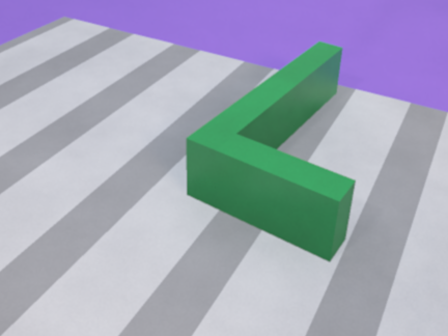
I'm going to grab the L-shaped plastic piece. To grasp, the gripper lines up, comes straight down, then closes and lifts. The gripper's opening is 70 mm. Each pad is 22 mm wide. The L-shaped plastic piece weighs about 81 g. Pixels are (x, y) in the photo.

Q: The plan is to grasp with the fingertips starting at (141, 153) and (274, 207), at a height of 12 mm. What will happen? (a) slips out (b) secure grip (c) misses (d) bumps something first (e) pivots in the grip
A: d
